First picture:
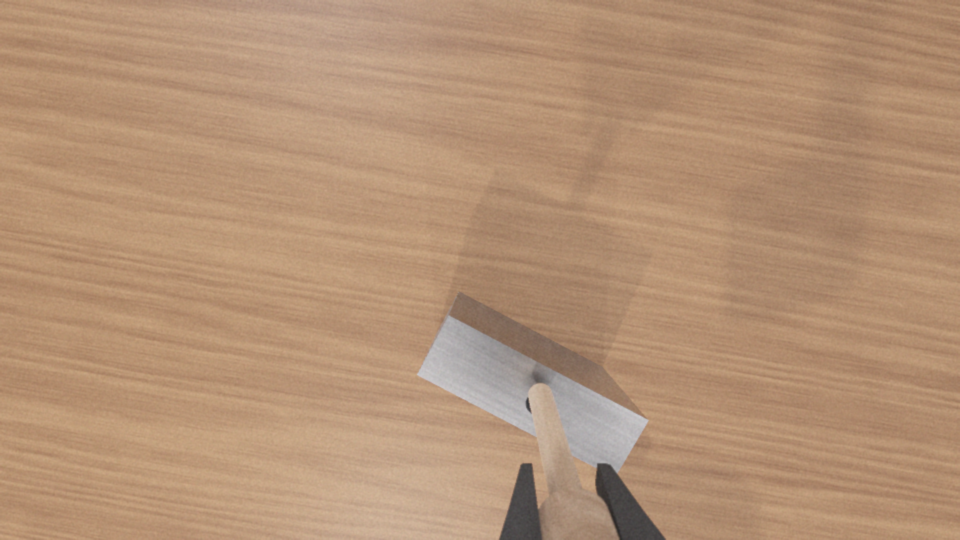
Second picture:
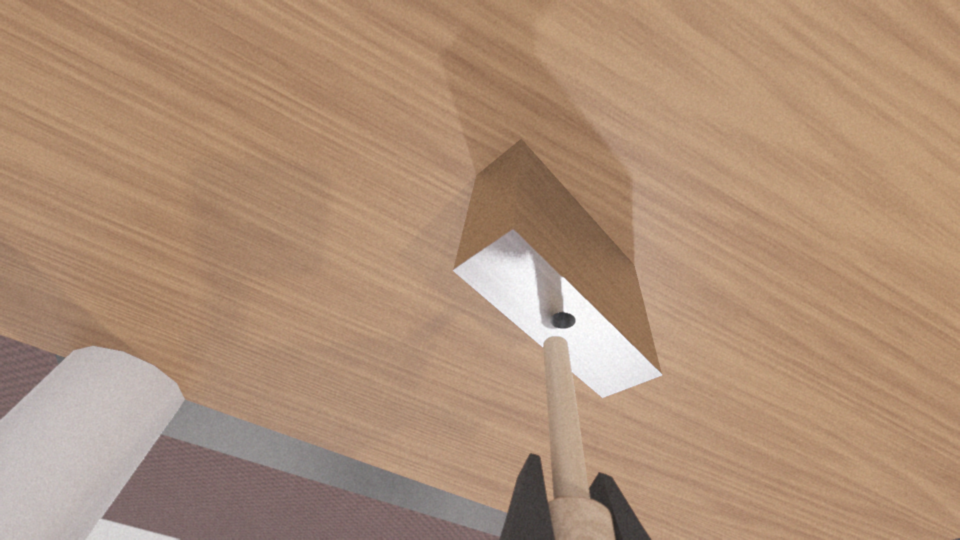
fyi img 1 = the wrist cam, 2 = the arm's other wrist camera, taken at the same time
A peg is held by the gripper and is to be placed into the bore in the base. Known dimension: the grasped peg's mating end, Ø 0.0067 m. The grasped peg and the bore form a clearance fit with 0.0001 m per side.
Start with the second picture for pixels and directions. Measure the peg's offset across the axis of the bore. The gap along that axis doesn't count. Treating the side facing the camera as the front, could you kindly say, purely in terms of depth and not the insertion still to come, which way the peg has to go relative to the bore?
Toward the front
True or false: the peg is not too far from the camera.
False
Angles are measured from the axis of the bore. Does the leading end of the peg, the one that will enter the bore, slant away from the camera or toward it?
away
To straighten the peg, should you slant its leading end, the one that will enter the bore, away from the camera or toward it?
toward
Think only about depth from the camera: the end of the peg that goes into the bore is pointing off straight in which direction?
Away from the camera
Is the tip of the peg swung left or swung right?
It's swung left.
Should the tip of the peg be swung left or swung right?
It should be swung right.
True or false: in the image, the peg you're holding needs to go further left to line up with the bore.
False
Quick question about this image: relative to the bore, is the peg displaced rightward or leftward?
It's displaced leftward.
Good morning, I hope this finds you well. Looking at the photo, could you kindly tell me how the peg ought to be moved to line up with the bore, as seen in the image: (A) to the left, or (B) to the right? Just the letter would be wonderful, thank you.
B
